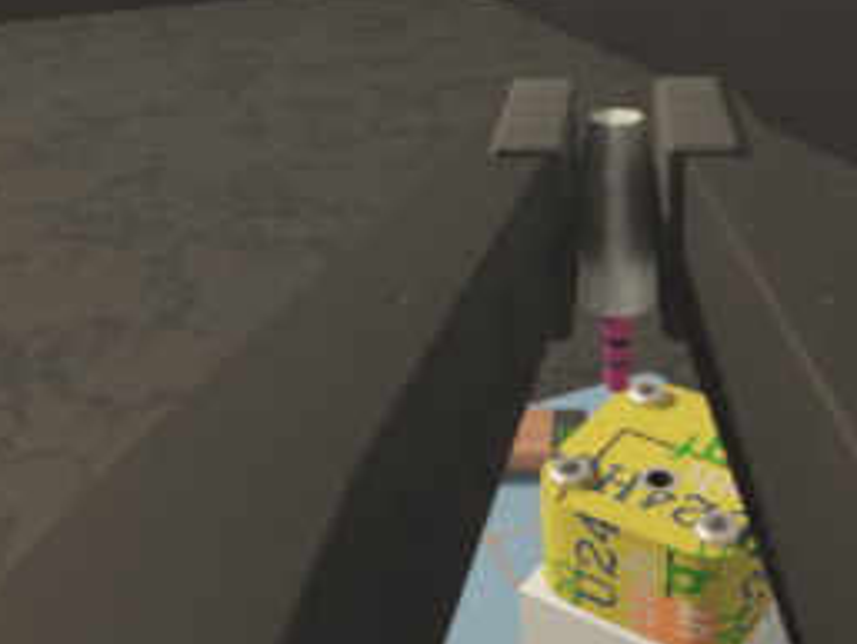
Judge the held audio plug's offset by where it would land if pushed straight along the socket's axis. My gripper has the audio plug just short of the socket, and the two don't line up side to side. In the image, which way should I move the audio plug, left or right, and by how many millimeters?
Right, 6.3 mm
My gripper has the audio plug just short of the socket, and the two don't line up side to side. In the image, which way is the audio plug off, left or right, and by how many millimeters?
Left, 6.3 mm
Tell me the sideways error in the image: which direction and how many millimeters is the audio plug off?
Left, 6.3 mm
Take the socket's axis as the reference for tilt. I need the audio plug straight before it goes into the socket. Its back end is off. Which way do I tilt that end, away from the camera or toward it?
Toward the camera.
